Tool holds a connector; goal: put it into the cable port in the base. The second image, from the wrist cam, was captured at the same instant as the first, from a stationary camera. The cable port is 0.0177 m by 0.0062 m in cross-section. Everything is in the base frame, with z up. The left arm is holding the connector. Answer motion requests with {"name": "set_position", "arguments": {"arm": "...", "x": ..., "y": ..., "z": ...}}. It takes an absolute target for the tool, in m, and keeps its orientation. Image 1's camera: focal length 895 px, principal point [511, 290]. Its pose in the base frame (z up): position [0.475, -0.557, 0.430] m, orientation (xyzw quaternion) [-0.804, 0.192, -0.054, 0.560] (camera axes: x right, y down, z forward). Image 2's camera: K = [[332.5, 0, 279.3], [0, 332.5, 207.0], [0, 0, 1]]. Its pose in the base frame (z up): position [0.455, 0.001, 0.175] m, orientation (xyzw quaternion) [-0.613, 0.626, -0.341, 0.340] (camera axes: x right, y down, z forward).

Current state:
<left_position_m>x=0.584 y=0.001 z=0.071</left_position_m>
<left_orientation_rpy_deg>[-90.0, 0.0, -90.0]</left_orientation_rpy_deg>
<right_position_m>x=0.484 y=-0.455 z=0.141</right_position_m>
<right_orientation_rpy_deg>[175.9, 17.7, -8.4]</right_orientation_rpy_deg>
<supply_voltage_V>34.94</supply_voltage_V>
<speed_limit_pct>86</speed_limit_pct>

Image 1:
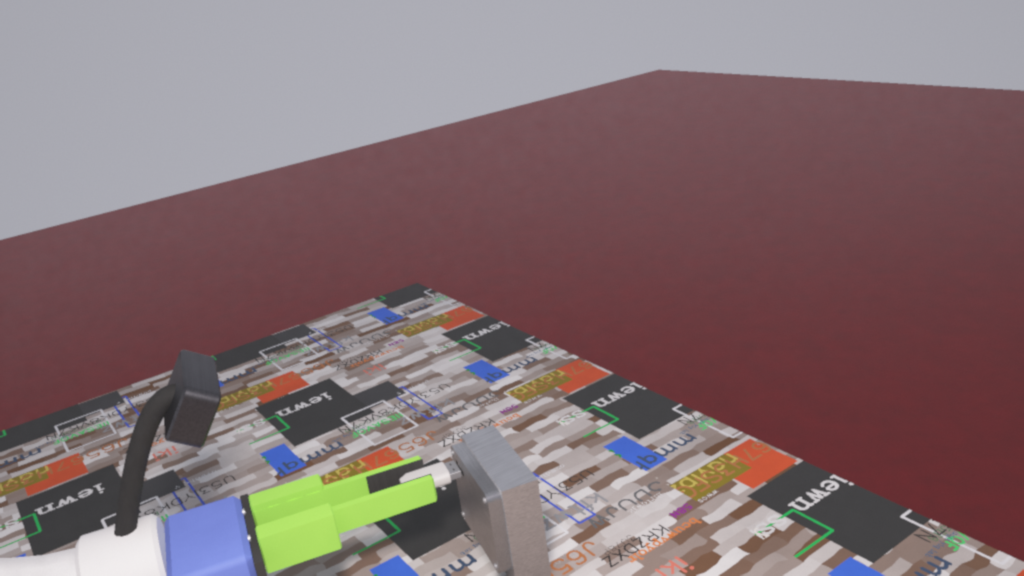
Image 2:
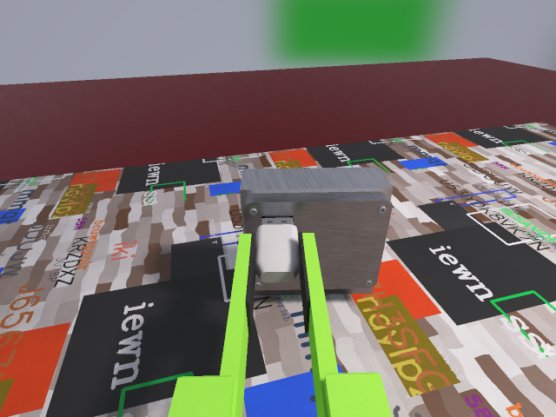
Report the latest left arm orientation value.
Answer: [-90.0, 0.0, -90.0]
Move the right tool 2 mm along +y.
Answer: {"name": "set_position", "arguments": {"arm": "right", "x": 0.484, "y": -0.453, "z": 0.141}}
